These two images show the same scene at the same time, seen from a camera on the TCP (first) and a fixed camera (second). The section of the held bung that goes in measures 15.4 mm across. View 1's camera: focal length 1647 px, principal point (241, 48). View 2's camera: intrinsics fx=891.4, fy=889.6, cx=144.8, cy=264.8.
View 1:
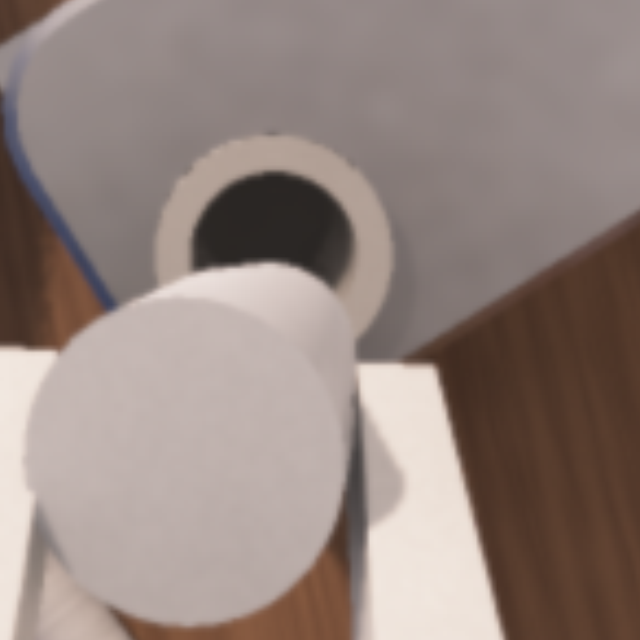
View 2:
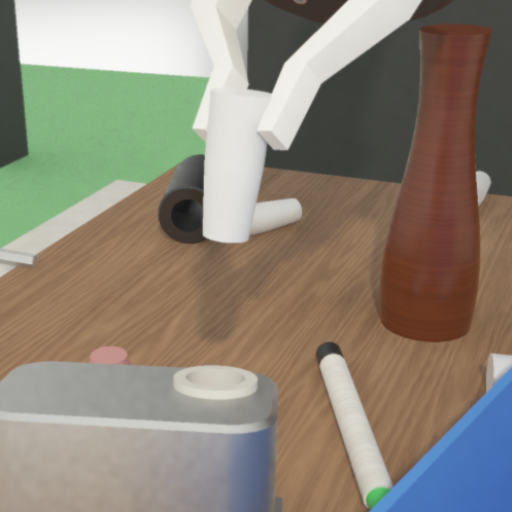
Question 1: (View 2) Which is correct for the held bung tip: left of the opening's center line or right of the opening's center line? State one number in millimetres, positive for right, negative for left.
2.0
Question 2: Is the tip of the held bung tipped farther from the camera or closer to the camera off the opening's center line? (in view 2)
Farther
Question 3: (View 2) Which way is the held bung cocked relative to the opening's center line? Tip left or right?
Left
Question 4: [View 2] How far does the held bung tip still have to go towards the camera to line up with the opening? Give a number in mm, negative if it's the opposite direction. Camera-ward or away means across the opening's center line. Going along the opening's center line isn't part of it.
0.3
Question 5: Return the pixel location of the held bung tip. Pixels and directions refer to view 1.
(270, 348)
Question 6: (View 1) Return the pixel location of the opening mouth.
(273, 255)
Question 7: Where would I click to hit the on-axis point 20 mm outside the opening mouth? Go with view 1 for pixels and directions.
(281, 287)
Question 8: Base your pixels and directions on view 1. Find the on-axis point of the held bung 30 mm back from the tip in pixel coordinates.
(207, 428)
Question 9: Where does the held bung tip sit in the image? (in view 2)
(225, 236)
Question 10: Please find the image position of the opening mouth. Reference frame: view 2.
(215, 377)
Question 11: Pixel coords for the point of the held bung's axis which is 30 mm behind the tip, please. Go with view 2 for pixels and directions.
(238, 124)
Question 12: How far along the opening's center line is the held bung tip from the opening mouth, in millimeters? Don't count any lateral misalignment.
39.4 mm
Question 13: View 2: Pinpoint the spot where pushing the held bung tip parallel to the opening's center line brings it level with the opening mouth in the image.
(222, 377)
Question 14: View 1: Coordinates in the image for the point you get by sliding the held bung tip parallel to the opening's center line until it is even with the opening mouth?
(258, 269)
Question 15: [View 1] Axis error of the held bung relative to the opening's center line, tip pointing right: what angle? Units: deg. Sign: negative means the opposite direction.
8
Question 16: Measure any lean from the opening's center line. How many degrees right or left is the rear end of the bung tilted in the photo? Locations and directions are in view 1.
8° left.
